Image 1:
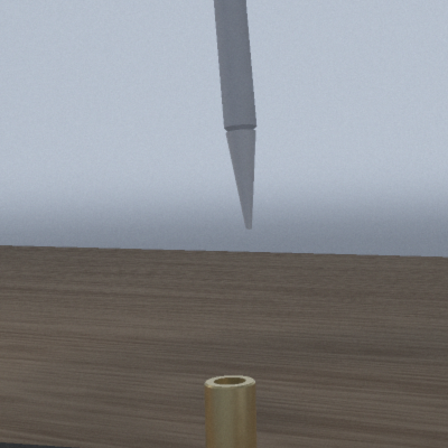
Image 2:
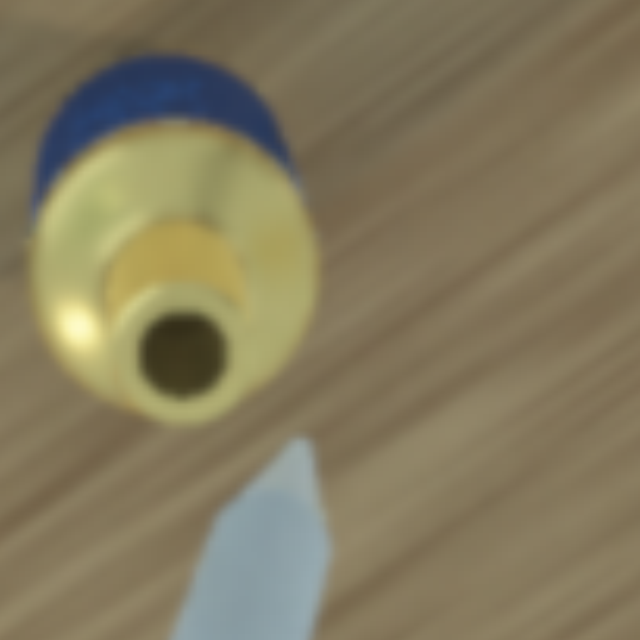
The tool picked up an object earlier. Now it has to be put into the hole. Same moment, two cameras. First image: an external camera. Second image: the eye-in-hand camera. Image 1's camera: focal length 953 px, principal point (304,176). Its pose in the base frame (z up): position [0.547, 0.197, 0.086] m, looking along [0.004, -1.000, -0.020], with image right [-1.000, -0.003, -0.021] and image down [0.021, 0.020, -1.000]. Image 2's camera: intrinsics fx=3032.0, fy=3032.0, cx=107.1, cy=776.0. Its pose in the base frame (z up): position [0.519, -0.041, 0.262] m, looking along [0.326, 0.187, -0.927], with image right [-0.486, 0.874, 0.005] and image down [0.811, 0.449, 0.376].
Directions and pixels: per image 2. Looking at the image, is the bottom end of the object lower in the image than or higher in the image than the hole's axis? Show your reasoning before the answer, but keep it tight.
Leading end at (300,447), hole at (183,355)
Gap along the axis ≈ 33.1 mm
Pushed straight in, it lands at (271,326)
Its miss has a component of 28.5 px up in the image
Scale that way ≈ 13.04 px/mm
Offset = 28.5 / 13.04 = 2.2 mm
So: higher
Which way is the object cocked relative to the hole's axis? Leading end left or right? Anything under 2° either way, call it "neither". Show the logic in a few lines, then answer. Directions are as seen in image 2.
Leading end at (300,447)
30 mm back along its center line: (256,592)
If it were straight, that would be at (334,595)
The difference has a component of 78.2 px left
At about 17.9 px/mm, that's 78.2 / 17.9 = 4.4 mm
Its rear end leans asin(4.4 / 30) = 8° that way, so its leading end points right
So: right
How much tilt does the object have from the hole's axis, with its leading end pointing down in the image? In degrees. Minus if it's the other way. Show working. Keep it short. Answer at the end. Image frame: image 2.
Leading end at (300,447)
30 mm back along its center line: (256,592)
If it were straight, that would be at (334,595)
The difference has a component of 1.2 px up in the image
At about 17.0 px/mm, that's 1.2 / 17.0 = 0.1 mm
Its rear end leans asin(0.1 / 30) = 0° that way
So: 0
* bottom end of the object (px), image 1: (248,228)
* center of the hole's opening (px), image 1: (229,381)
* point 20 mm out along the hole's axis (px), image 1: (227,288)
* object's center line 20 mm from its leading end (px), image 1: (241,135)
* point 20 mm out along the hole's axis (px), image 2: (191,426)
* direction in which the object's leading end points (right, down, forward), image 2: [0.14, -0.37, 0.92]
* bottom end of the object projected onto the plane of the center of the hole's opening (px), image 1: (252,385)
